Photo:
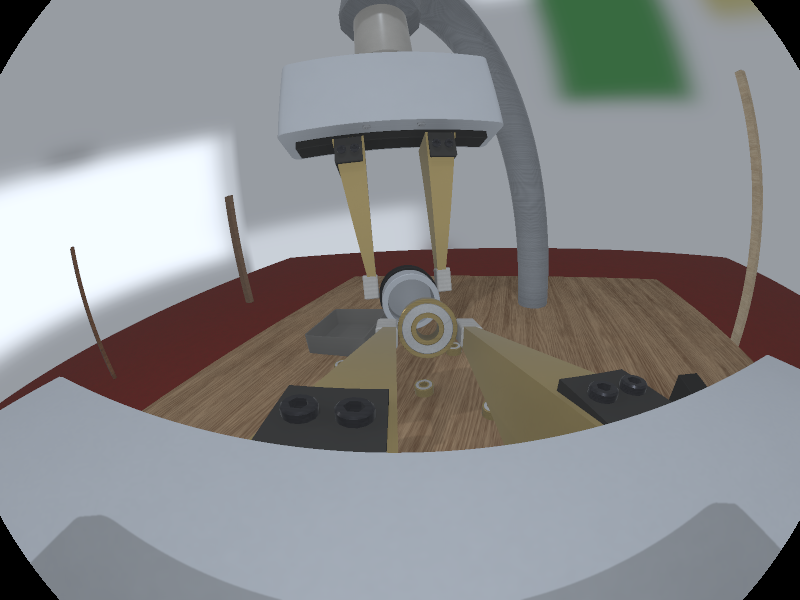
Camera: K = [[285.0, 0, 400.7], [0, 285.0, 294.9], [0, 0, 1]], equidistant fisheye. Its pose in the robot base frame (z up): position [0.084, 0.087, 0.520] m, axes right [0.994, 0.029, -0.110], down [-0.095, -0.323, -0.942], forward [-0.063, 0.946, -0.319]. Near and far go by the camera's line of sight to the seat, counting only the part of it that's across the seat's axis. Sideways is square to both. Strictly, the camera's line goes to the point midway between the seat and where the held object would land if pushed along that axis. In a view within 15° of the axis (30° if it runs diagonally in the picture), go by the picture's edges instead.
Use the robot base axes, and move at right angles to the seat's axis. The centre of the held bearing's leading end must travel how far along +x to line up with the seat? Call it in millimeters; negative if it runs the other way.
-3.4

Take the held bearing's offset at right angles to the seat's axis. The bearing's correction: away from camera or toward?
Toward the camera.

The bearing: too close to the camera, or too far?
Too far

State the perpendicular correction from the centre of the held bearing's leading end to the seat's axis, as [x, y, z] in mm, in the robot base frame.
[-3.4, -0.2, 2.9]

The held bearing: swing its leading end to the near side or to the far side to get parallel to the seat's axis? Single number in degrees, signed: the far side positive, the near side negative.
-14

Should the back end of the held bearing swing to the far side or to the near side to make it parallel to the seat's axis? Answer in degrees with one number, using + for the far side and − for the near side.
14

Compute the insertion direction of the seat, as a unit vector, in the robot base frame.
[-0.12, 0.99, -0.06]

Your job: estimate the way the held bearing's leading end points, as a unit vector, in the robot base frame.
[-0.01, 0.96, -0.28]

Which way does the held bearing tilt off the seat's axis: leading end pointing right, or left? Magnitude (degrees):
2° right
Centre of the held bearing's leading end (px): [426, 324]
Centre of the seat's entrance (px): [411, 302]
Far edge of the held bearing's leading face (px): [436, 349]
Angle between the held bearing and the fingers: 9°
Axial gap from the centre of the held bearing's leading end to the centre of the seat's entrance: 30.5 mm
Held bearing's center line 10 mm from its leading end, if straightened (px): [430, 332]
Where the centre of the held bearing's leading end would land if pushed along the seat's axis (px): [417, 306]
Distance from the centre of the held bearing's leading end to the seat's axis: 4.4 mm
